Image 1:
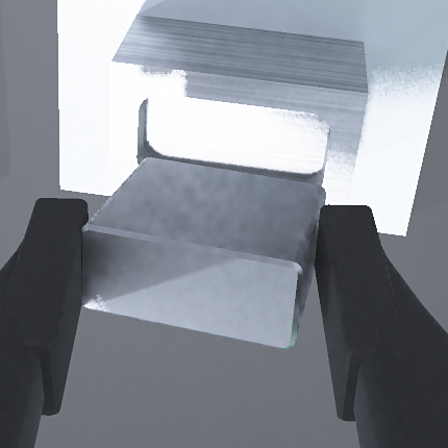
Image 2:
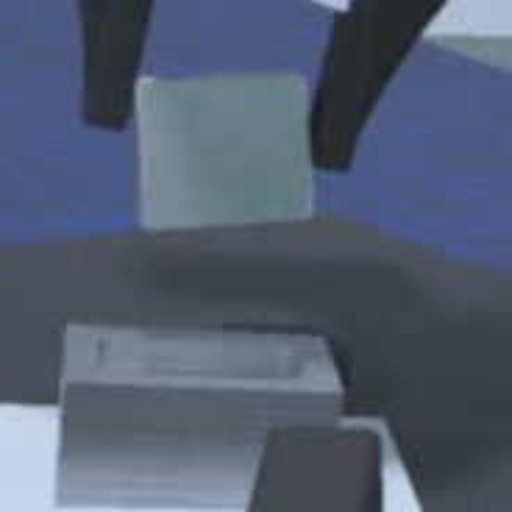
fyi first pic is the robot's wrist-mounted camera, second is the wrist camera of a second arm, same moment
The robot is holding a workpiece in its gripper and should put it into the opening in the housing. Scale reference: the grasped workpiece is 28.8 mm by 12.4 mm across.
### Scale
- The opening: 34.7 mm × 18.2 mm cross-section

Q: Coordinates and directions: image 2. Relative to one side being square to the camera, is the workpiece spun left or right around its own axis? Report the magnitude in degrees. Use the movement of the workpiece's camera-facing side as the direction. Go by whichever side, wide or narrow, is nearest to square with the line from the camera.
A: right, 6 deg
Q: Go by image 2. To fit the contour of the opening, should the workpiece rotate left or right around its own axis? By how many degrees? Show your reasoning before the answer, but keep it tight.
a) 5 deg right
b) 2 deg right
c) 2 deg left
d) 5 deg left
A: Across its leading end, its midline runs from (143, 226) to (306, 215)
Matched to the opening, that would run from (142, 226) to (307, 215)
So it's rolled about 2° right
Final answer: c
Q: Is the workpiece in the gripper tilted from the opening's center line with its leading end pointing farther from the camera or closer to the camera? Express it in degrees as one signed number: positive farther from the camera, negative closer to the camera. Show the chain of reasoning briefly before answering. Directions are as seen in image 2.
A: If it were straight, the workpiece would be seen about 75° from end-on
It's seen about 84° from end-on
Its rear end leans 84 - 75 = 9° farther from the camera, so its leading end points closer to the camera
Final answer: -9
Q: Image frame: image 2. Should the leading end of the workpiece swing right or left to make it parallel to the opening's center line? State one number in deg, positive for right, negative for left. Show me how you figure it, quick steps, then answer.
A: Leading end at (226, 221)
20 mm back along its center line: (219, 104)
If it were straight, that would be at (237, 107)
The difference has a component of 18.3 px left
At about 6.02 px/mm, that's 18.3 / 6.02 = 3.0 mm
Its rear end leans asin(3.0 / 20) = 9° that way, so its leading end points right
Final answer: -9
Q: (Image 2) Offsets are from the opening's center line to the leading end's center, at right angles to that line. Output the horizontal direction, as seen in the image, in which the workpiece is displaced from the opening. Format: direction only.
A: right
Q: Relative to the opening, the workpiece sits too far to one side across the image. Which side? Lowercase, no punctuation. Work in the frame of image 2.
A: right
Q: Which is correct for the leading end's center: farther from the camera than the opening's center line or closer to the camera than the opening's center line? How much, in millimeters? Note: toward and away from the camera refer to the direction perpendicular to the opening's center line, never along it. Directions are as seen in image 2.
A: farther, 4.2 mm
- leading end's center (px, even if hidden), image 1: (230, 206)
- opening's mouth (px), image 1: (231, 147)
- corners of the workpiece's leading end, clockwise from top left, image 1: (146, 158), (323, 187), (315, 254), (143, 223)
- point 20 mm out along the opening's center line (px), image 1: (218, 212)
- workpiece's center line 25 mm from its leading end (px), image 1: (185, 287)
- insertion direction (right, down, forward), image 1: [0.12, -0.45, 0.89]
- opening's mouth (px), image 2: (202, 357)
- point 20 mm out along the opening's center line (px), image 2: (213, 246)
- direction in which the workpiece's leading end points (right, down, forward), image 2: [0.04, 1.00, 0.08]
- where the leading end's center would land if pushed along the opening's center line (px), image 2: (212, 350)
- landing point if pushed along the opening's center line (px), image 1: (244, 129)
